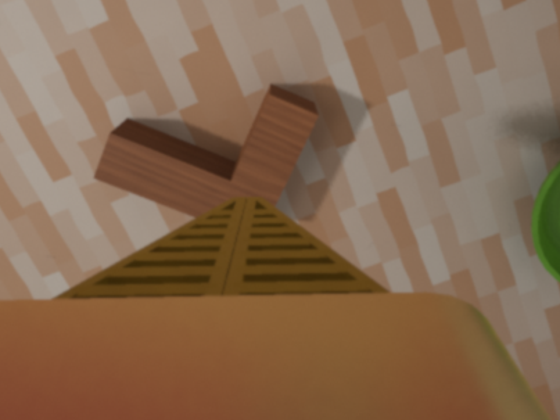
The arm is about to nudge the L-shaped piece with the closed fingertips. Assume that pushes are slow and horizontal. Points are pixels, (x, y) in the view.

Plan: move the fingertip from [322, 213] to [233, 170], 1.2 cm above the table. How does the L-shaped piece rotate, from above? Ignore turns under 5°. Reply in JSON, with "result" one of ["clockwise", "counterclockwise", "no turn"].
{"result": "no turn"}
